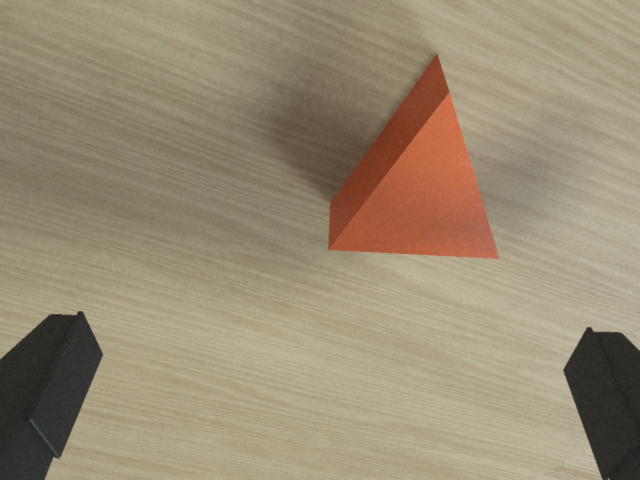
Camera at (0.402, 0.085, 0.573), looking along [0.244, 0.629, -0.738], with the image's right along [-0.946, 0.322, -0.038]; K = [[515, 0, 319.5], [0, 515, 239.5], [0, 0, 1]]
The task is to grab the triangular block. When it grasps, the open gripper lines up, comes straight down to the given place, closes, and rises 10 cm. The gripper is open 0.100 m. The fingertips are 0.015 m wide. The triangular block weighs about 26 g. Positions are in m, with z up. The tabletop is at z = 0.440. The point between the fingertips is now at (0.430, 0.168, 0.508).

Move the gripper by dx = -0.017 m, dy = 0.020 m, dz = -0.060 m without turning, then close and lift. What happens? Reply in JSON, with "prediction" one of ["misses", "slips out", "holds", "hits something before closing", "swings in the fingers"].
{"prediction": "holds"}

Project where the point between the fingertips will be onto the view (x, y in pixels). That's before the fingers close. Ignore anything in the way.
(406, 211)

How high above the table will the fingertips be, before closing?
0.008 m

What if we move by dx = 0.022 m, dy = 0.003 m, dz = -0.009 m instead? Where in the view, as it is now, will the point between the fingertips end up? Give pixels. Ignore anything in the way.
(246, 333)

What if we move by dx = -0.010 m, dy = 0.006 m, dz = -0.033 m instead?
(377, 245)
